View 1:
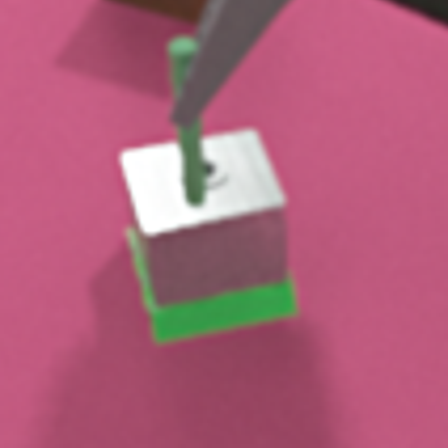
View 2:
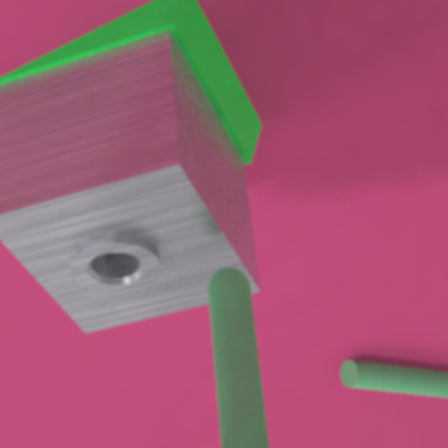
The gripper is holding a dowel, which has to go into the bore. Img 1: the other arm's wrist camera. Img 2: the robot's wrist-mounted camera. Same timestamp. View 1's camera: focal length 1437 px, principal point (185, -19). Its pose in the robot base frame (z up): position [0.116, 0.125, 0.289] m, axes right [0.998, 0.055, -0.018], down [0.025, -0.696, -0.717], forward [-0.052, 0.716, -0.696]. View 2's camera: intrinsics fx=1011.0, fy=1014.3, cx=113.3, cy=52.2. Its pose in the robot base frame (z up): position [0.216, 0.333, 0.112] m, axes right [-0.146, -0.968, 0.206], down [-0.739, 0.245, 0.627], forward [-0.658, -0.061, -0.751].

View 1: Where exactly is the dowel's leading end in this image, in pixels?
(195, 206)

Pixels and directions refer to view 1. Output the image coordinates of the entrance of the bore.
(201, 168)

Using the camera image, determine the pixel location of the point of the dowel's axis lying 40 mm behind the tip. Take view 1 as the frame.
(183, 58)

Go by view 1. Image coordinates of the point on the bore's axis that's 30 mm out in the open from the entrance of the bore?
(193, 62)

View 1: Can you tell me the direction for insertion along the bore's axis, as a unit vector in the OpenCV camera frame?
[0.07, 0.85, 0.53]

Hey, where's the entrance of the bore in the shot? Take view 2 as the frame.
(115, 268)

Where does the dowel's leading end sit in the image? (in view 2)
(227, 271)

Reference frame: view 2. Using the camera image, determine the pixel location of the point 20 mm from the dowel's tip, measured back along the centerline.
(242, 415)

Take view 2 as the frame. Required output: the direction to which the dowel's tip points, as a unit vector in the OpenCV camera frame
[-0.01, -0.71, 0.71]

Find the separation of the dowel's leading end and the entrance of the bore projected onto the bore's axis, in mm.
1.6 mm

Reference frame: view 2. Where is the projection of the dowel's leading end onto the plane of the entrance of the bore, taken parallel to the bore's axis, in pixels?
(226, 260)

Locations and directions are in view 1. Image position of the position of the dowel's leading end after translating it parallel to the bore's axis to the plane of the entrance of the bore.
(196, 212)

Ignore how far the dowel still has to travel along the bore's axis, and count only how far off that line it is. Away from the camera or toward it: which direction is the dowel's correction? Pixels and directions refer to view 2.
Away from the camera.

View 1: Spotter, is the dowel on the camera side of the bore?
Yes
